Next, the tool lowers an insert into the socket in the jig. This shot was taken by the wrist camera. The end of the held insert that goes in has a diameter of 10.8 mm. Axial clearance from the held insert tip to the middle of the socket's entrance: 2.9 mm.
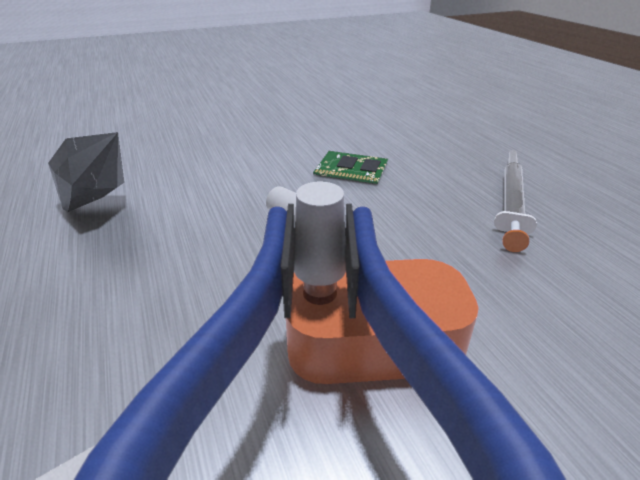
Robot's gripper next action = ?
It's lined up and straight, so guide it straight in.
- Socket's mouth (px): [320, 292]
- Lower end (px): [320, 286]
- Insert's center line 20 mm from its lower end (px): [320, 235]
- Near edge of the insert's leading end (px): [320, 297]
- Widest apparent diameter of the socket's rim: 34 px
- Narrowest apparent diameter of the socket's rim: 23 px
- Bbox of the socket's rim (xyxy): [303, 281, 337, 304]
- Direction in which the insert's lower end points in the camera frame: [0.00, 0.81, 0.58]
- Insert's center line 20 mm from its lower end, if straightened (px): [320, 235]
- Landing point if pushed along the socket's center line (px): [320, 292]
